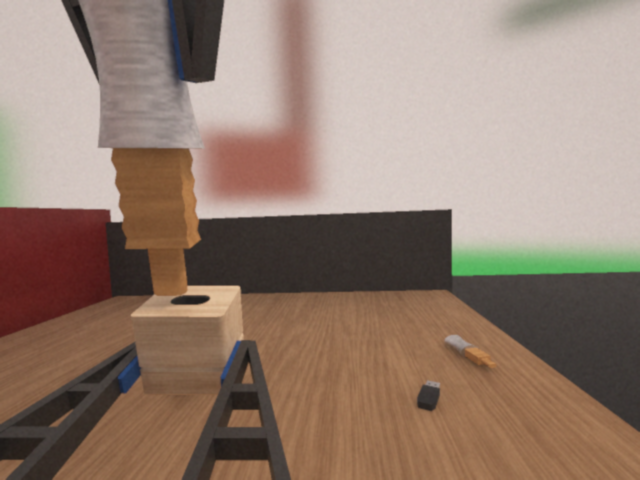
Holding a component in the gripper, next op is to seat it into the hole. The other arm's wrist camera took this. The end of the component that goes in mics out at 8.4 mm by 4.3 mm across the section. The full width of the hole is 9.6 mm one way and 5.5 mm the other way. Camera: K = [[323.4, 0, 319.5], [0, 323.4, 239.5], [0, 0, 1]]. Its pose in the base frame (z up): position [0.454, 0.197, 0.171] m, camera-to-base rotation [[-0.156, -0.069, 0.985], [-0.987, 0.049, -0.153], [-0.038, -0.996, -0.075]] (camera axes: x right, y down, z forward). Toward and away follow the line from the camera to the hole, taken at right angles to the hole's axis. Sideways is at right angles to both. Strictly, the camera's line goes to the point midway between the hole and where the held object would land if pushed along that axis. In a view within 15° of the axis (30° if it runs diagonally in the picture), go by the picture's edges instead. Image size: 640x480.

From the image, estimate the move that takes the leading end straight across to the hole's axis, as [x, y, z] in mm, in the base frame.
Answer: [1.2, -4.4, 0.2]
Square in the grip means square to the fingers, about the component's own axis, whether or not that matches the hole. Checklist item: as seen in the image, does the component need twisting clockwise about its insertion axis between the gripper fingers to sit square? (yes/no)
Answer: Yes
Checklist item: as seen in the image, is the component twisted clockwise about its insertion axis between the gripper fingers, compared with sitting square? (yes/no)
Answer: No
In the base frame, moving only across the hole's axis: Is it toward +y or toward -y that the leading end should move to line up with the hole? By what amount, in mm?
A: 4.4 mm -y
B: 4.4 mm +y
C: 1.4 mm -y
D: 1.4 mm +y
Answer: A
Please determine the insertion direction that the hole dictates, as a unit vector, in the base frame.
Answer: [0.19, 0.01, -0.98]
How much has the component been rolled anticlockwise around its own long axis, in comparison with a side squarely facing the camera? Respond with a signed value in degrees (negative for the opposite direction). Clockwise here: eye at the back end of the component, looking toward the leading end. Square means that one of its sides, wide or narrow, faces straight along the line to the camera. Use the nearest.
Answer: -24.1
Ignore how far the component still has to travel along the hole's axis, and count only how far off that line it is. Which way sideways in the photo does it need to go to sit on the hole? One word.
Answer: right
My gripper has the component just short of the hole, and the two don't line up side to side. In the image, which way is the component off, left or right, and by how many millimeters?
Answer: Left, 4.5 mm
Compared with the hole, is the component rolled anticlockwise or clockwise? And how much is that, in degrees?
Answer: 2.3 degrees anticlockwise
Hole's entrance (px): (190, 299)
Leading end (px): (171, 292)
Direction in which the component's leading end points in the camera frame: [0.00, 0.97, 0.26]
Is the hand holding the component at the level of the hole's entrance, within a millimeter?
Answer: No
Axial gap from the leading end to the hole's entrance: 3.0 mm
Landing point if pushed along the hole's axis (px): (172, 302)
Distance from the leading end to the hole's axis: 4.5 mm
